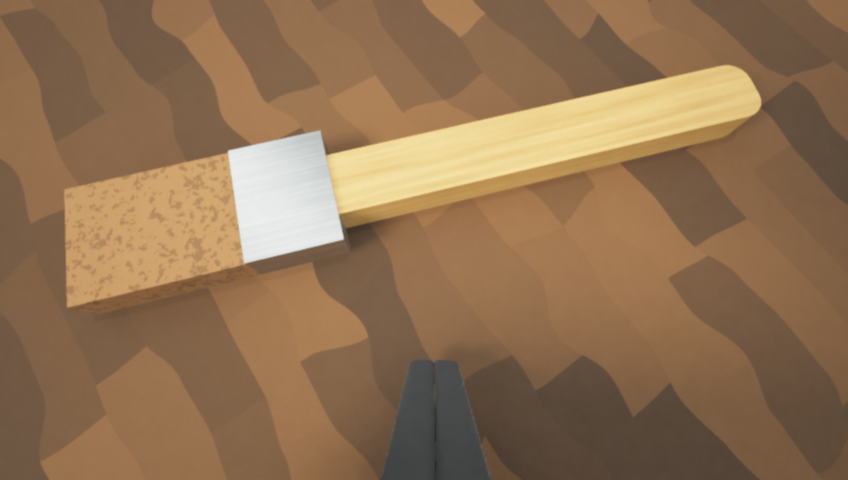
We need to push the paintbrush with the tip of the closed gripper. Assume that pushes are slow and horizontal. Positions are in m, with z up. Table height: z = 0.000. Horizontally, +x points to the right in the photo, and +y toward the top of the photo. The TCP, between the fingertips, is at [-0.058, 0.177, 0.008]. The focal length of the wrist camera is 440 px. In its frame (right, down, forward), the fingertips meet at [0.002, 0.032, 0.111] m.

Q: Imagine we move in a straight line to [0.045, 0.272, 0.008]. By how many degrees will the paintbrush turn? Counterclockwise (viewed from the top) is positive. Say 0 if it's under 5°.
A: 7

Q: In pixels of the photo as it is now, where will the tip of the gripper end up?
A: [756, 52]

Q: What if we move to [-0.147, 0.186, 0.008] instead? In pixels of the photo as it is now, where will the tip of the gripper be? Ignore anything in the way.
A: [86, 329]
